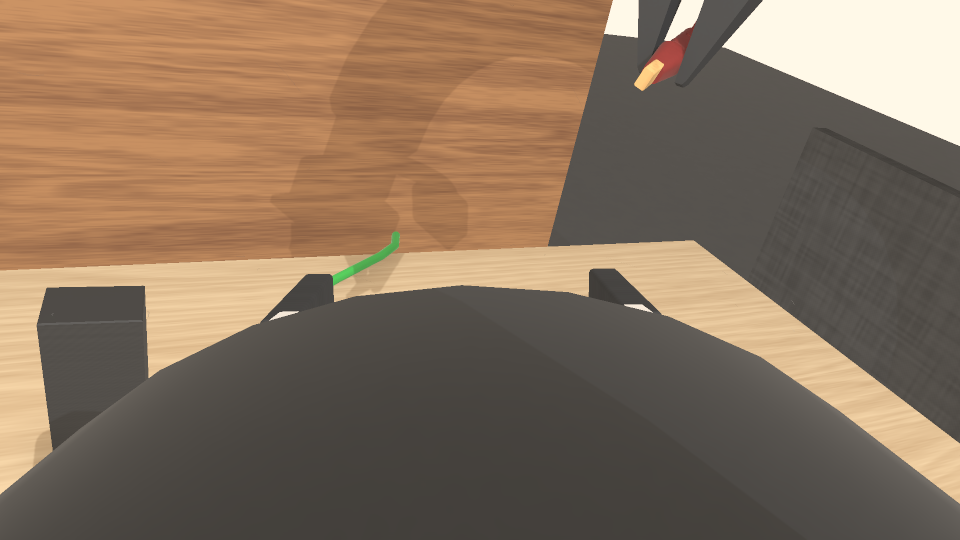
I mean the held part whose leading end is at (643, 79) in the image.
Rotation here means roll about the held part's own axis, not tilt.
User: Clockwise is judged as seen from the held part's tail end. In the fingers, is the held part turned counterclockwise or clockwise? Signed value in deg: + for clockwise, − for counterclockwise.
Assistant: -19
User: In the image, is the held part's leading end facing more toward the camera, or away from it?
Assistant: Toward
